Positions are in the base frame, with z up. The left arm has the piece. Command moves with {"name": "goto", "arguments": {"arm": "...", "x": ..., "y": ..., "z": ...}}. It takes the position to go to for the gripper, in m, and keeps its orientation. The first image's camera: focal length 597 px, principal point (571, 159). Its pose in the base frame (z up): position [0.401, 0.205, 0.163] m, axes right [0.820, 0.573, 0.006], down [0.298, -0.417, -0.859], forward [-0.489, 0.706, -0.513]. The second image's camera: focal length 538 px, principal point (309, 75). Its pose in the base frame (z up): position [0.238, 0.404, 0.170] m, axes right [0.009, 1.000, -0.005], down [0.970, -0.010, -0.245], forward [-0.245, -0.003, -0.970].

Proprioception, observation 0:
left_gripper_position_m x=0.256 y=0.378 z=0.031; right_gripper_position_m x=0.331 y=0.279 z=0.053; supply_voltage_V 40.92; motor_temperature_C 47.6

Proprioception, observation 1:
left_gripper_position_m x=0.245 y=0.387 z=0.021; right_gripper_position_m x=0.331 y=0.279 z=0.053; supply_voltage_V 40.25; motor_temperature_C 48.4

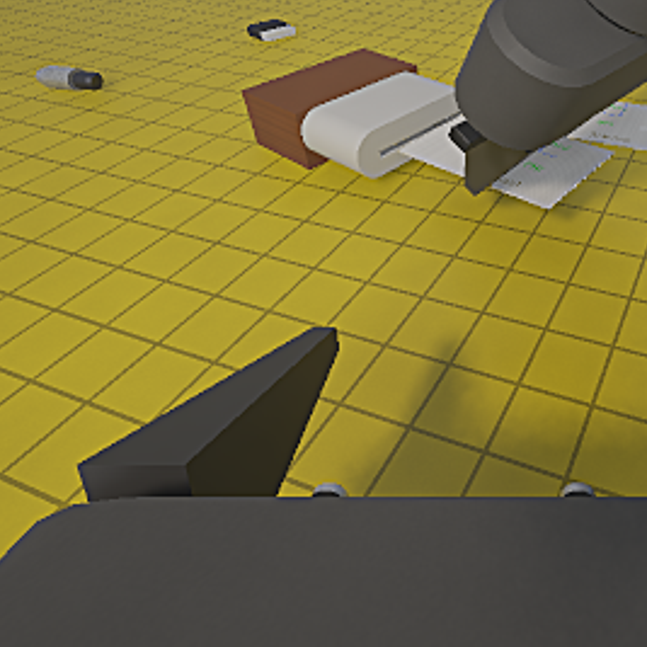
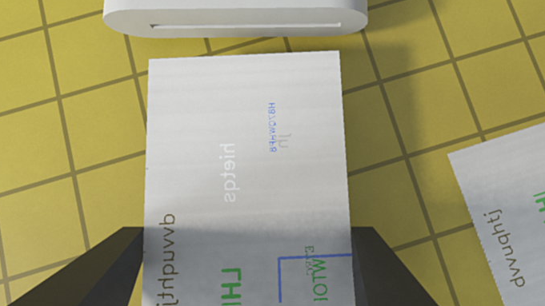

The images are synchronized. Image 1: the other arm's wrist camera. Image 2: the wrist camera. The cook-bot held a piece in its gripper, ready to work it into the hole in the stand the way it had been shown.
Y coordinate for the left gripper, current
0.387 m

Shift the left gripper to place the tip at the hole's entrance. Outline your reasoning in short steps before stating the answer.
Now at x=0.245 y=0.387 z=0.021
Move by x=-0.011 y=0.000 z=-0.005
x: 0.245 - 0.011 = 0.234
y: 0.387 + 0.000 = 0.387
z: 0.021 - 0.005 = 0.016
=> {"name": "goto", "arguments": {"arm": "left", "x": 0.234, "y": 0.387, "z": 0.016}}

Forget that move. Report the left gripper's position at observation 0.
x=0.256 y=0.378 z=0.031
